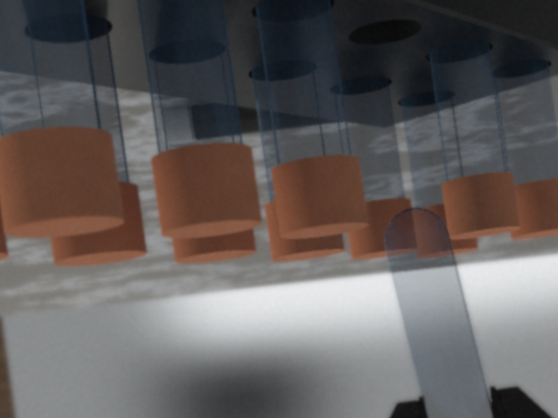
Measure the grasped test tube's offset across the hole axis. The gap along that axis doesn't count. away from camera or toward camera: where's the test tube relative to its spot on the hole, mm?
away from camera, 2 mm
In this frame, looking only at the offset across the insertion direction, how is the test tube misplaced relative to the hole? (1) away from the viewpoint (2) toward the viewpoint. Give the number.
1
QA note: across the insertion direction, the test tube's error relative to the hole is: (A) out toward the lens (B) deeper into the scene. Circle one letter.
B
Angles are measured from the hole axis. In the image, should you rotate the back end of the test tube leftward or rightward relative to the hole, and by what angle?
Leftward, 6°
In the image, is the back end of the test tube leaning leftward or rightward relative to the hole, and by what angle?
Rightward, 6°
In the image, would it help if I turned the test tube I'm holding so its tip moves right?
Yes
